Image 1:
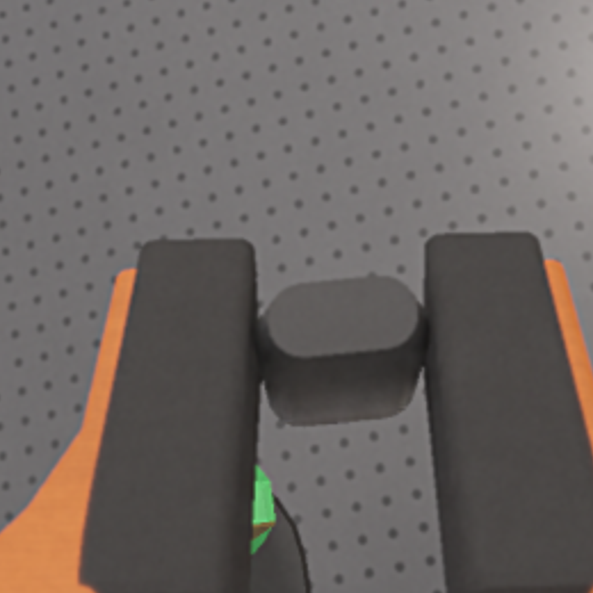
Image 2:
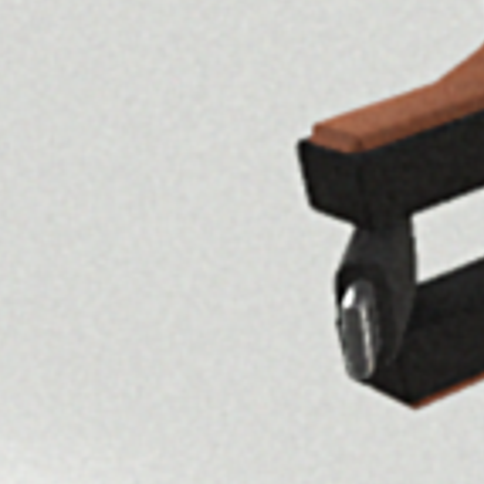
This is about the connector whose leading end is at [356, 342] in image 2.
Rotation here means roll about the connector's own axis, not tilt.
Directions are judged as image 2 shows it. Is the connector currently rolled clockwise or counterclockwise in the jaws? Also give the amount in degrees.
clockwise, 5°
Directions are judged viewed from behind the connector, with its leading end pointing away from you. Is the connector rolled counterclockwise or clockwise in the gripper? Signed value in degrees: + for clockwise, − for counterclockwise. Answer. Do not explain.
-5
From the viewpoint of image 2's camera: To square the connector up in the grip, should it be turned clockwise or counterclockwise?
counterclockwise
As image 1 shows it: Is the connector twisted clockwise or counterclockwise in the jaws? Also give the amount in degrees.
counterclockwise, 5°
